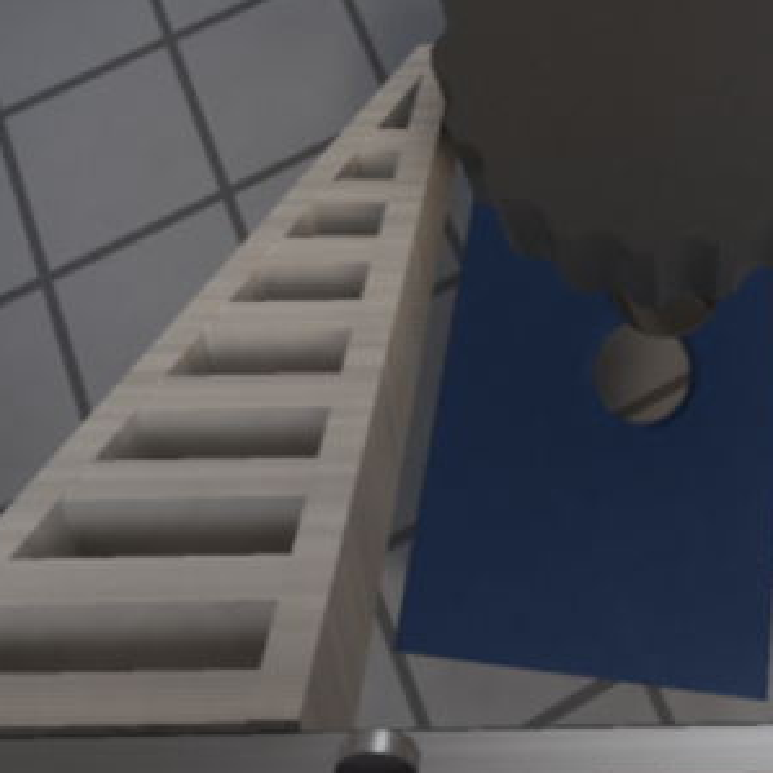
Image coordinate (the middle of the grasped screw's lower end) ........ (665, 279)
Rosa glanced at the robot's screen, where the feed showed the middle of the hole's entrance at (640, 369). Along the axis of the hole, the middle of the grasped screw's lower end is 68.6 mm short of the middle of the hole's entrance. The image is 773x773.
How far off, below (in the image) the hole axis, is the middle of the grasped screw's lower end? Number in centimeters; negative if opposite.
-0.60
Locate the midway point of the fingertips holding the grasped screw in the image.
(658, 69)
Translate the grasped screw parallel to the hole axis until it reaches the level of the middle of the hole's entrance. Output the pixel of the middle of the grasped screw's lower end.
(662, 339)
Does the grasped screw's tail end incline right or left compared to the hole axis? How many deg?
Left, 1 degree
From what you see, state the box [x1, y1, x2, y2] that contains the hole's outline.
[592, 318, 689, 421]
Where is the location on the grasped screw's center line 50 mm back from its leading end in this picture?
(661, 176)
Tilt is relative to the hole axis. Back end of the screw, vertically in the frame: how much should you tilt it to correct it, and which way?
5°, down
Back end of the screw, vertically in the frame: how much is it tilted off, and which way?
5°, up
